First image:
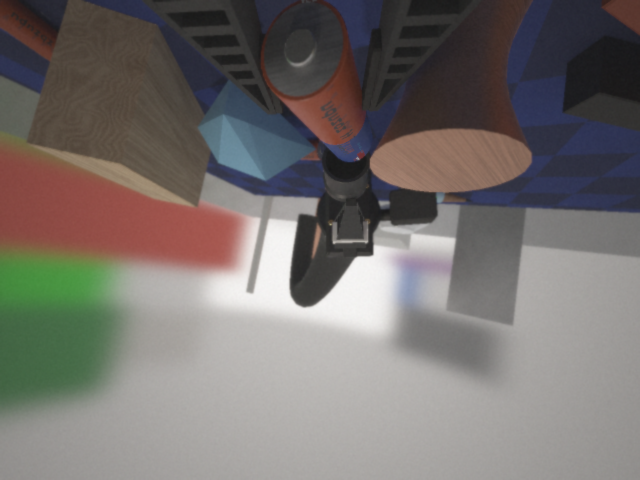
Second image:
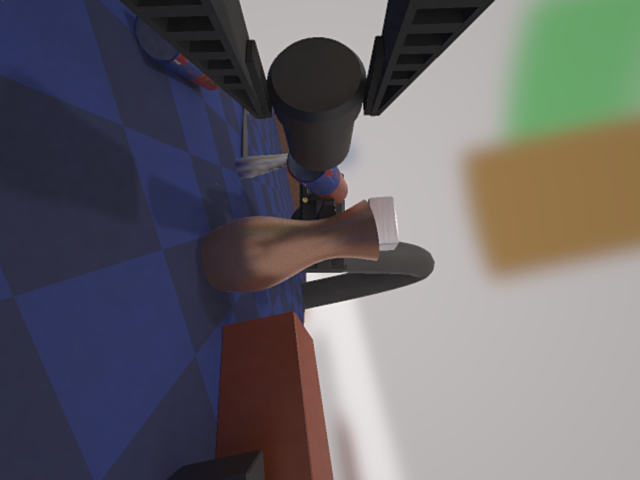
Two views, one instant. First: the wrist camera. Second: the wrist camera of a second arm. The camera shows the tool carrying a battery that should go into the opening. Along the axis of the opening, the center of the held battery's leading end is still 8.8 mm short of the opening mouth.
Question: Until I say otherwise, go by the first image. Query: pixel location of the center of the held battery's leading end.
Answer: (351, 140)

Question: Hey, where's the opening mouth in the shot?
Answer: (346, 159)

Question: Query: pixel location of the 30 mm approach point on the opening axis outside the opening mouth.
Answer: (346, 127)

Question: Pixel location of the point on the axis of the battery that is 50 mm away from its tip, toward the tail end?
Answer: (325, 93)

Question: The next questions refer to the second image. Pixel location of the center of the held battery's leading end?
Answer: (307, 160)

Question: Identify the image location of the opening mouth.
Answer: (319, 143)

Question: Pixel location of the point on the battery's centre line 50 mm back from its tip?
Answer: (329, 184)

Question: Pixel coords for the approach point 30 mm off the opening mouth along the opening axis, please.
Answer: (320, 175)

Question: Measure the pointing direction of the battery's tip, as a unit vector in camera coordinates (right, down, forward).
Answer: [-0.24, 0.00, -0.97]

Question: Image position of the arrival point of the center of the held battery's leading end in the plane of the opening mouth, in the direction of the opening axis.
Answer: (305, 149)

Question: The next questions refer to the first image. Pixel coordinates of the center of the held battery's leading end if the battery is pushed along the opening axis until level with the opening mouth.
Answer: (351, 149)

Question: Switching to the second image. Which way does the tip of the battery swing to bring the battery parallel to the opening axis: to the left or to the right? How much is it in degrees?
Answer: right, 13°

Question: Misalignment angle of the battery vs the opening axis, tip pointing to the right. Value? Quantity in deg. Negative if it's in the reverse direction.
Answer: -13

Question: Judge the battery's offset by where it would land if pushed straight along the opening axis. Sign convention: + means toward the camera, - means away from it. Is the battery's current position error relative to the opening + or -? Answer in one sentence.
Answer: The error is +.

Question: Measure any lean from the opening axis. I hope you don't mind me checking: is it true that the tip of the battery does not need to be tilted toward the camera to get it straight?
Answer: Yes
